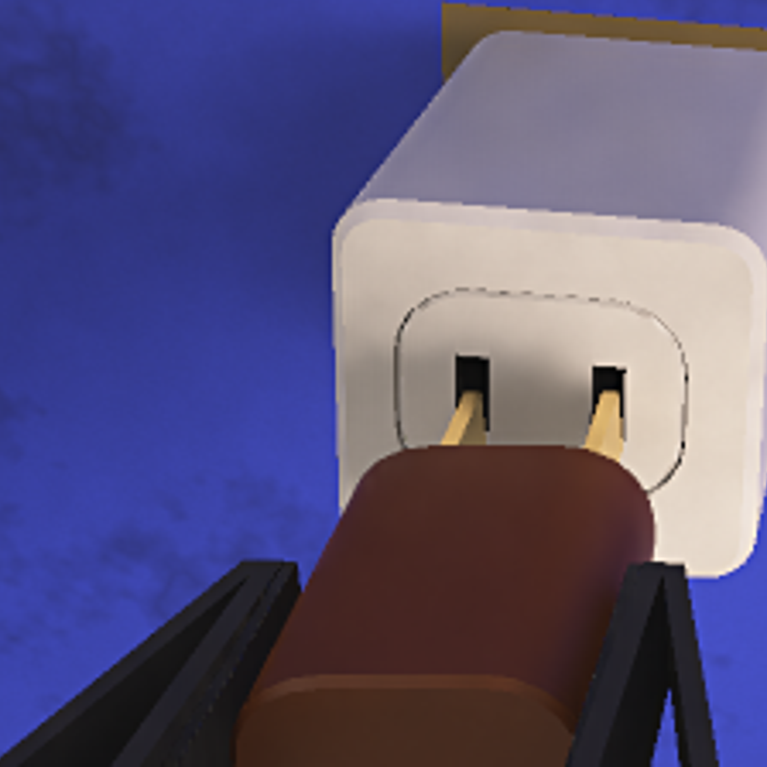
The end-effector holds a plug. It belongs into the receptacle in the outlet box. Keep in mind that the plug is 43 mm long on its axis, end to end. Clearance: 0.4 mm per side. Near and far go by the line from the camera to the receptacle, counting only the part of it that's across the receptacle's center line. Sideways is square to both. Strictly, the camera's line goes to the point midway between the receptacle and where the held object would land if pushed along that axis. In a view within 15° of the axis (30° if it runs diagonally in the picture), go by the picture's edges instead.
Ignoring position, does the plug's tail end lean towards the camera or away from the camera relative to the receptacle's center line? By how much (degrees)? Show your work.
If it were straight, the plug would be seen about 35° from end-on
It's seen about 37° from end-on
Its tail end leans 37 - 35 = 2° away from the camera, so its tip points towards the camera
Final answer: Away, 2°

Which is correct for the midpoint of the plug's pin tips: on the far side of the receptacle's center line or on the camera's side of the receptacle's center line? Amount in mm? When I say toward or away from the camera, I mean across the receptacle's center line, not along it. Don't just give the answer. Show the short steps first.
Tip at x=545, y=418, receptacle at x=540, y=398
Gap along the axis ≈ 1.4 mm
Pushed straight in, it lands at x=549, y=410
Its miss has a component of 8.0 px away from the camera
Scale that way ≈ 9.22 px/mm
Offset = 8.0 / 9.22 = 0.9 mm
Final answer: Far side, 0.9 mm

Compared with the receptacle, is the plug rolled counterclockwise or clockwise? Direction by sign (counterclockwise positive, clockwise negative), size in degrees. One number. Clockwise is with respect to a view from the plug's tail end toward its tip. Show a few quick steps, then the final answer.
Across its tip, its midline runs from x=468, y=419 to x=621, y=418
Matched to the receptacle, that would run from x=468, y=414 to x=621, y=423
So it's rolled about 5° counterclockwise
Final answer: +5

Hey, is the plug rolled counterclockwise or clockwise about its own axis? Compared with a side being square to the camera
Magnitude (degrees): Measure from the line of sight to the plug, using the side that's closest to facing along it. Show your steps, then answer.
Across its tip, its midline runs from x=468, y=419 to x=621, y=418
Square to the camera, that would run from x=471, y=394 to x=618, y=442
So it's rolled about 22° counterclockwise
Final answer: Counterclockwise, 22°

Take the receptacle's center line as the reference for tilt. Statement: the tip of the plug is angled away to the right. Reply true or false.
false

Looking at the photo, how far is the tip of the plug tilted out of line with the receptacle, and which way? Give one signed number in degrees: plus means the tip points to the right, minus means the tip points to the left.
-2°

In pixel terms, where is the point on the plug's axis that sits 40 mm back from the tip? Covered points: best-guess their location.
x=421, y=745

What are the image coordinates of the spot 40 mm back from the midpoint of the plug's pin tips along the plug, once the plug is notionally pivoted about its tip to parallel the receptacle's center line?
x=410, y=727
